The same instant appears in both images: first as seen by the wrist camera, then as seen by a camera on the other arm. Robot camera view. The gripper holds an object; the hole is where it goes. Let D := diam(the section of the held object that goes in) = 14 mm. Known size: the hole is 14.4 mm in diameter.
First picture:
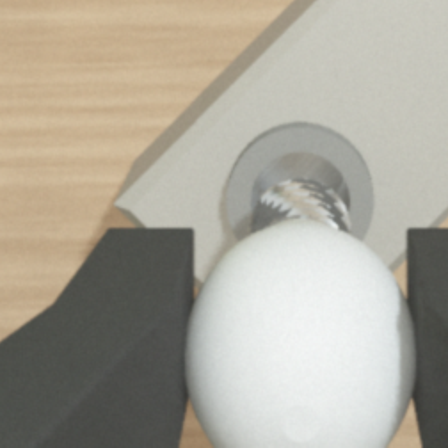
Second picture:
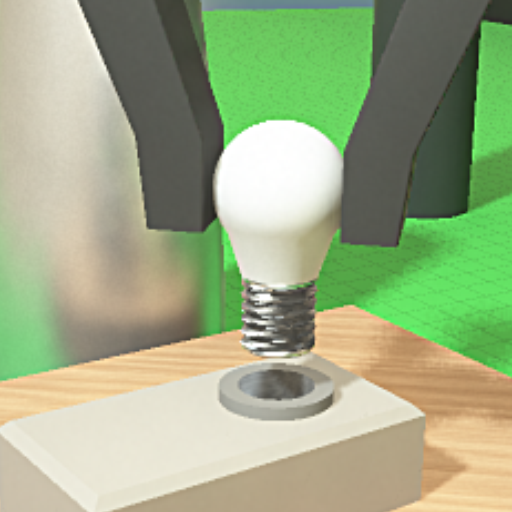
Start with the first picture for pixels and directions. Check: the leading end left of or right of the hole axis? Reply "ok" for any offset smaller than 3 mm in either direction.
ok

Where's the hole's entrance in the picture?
[300, 201]

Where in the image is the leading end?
[299, 225]

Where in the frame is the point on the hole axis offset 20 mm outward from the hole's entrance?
[300, 269]

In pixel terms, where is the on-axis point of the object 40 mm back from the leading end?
[300, 412]

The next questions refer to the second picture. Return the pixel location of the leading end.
[277, 345]

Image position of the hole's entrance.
[276, 384]

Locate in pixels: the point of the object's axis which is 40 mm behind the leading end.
[283, 130]

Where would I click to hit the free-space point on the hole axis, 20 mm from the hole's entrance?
[279, 281]

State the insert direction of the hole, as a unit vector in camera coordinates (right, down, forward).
[-0.05, 0.96, 0.28]

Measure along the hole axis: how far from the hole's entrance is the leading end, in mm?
8 mm

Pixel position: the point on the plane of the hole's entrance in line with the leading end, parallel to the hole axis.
[276, 384]

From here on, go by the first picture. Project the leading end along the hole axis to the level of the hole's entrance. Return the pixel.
[299, 202]
